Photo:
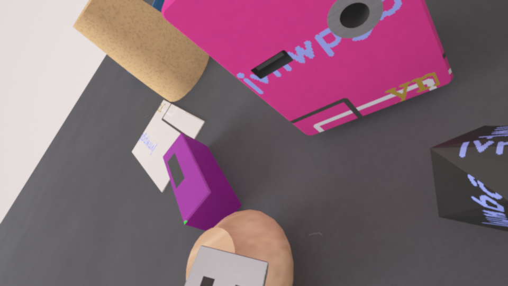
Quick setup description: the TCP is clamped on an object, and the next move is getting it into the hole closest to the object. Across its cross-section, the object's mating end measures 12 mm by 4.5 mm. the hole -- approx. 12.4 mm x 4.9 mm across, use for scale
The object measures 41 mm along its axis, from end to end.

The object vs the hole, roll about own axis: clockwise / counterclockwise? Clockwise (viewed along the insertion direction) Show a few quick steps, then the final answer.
Across its tip, its midline runs from (201, 249) to (268, 266)
Matched to the hole, that would run from (211, 260) to (261, 255)
So it's rolled about 40° clockwise
=> clockwise
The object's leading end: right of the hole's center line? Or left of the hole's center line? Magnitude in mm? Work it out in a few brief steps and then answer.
Tip at (234, 258), hole at (271, 65)
Gap along the axis ≈ 54.1 mm
Pushed straight in, it lands at (250, 47)
Its miss has a component of 21.5 px left
Scale that way ≈ 3.55 px/mm
Offset = 21.5 / 3.55 = 6.1 mm
=> left, 6.1 mm
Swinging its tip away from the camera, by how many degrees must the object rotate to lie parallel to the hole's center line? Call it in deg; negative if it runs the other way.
-13
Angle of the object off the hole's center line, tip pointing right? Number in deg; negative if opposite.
12
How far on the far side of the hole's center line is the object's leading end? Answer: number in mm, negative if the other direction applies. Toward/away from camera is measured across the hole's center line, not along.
-6.0
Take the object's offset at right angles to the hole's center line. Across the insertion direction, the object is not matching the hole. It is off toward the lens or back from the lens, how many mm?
Toward the lens, 6.0 mm.
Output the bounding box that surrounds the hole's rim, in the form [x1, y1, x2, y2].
[250, 49, 294, 79]
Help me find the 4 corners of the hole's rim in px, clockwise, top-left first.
(250, 70), (283, 49), (294, 60), (260, 79)
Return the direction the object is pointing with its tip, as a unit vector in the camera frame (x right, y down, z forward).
[0.24, -0.69, 0.68]
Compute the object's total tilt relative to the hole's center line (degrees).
17°
